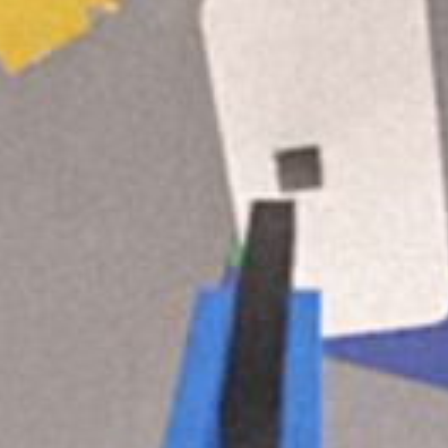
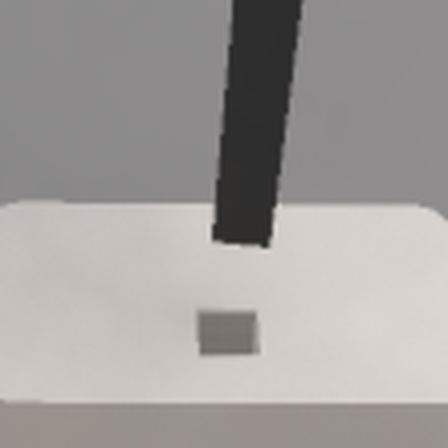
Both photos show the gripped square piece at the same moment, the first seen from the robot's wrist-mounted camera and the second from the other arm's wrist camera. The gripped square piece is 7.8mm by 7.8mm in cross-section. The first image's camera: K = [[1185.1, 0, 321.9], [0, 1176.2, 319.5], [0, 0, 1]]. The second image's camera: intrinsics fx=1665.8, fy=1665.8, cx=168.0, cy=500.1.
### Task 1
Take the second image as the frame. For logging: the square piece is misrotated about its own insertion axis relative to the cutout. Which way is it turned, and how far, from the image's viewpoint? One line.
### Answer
clockwise 8 degrees
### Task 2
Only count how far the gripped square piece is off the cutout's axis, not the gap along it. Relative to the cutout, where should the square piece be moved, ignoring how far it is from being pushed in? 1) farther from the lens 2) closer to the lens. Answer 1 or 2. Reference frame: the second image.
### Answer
1
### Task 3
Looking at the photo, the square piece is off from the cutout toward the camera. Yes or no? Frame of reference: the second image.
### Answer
Yes
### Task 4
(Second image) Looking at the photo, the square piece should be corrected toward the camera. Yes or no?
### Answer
No
